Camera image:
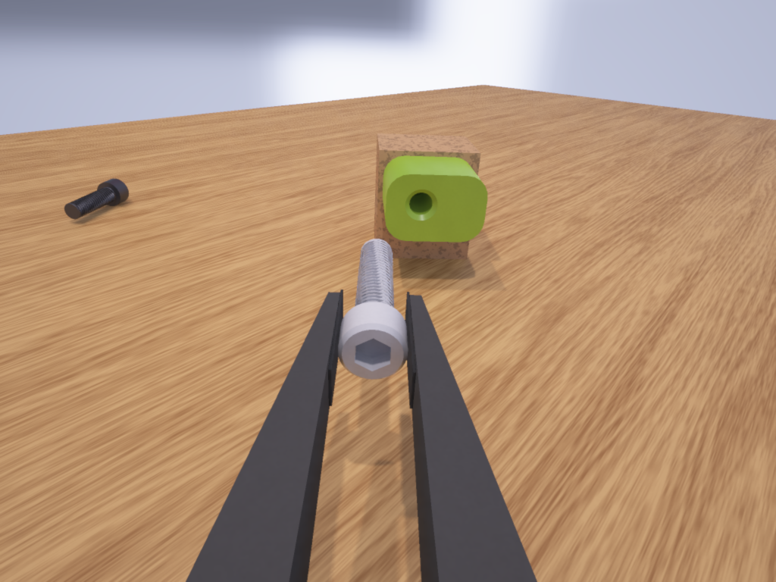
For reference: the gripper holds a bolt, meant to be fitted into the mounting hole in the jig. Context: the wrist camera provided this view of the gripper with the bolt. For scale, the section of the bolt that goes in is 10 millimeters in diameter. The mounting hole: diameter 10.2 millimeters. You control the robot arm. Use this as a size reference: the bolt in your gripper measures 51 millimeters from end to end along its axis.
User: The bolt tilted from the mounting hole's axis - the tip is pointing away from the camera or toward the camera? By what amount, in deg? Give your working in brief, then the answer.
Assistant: If it were straight, the bolt would be seen about 24° from end-on
It's seen about 26° from end-on
Its tail end leans 26 - 24 = 2° away from the camera, so its tip points toward the camera
Answer: 2 degrees toward
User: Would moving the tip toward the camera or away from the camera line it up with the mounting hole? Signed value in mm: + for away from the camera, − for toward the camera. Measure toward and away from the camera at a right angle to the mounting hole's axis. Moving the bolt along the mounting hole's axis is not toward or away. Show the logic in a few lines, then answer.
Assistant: Tip at [376, 252], mounting hole at [421, 205]
Gap along the axis ≈ 66.2 mm
Pushed straight in, it lands at [372, 188]
Its miss has a component of 26.6 px toward the camera
Scale that way ≈ 2.24 px/mm
Offset = 26.6 / 2.24 = 11.9 mm
Answer: 11.9
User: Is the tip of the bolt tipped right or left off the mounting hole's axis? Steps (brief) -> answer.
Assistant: Tip at [376, 252]
50 mm back along its center line: [372, 352]
If it were straight, that would be at [382, 347]
The difference has a component of 10.7 px left
At about 4.56 px/mm, that's 10.7 / 4.56 = 2.3 mm
Its tail end leans asin(2.3 / 50) = 3° that way, so its tip points right
Answer: Right
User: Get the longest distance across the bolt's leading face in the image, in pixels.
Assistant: 31
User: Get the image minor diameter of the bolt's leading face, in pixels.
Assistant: 28
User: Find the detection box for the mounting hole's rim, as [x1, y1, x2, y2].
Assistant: [409, 193, 433, 216]
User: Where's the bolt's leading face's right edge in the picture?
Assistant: [391, 250]
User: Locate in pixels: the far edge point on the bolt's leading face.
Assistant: [379, 266]
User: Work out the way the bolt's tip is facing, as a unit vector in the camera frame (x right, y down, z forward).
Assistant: [0.00, -0.50, 0.87]
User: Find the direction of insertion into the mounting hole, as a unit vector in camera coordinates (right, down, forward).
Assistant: [-0.04, -0.47, 0.88]
